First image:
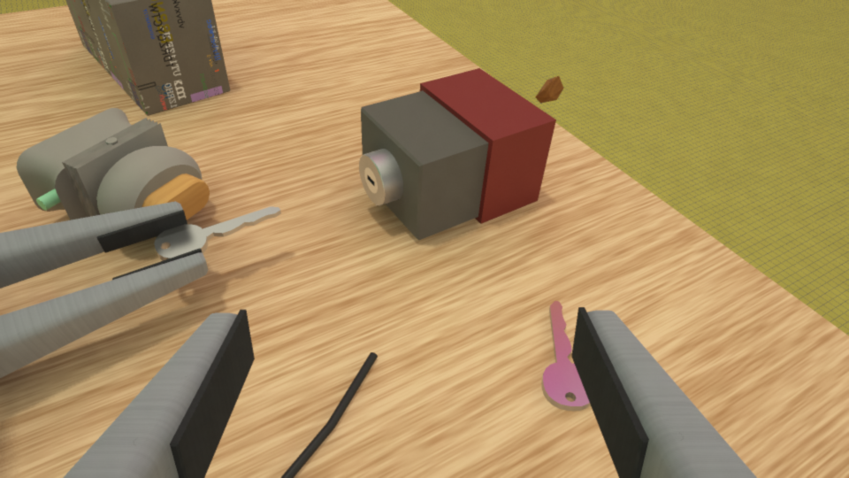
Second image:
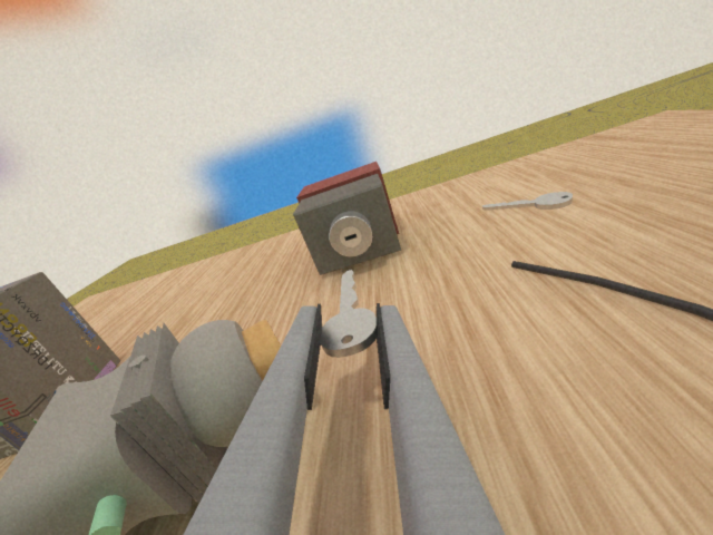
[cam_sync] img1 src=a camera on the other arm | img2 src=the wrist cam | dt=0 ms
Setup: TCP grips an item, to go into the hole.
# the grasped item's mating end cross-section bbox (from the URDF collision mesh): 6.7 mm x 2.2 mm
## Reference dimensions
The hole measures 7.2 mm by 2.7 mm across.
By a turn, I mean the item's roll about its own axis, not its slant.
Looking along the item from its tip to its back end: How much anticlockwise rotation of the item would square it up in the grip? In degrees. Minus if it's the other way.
19
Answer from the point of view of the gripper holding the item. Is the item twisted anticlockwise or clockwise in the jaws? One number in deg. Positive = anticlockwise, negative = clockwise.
19
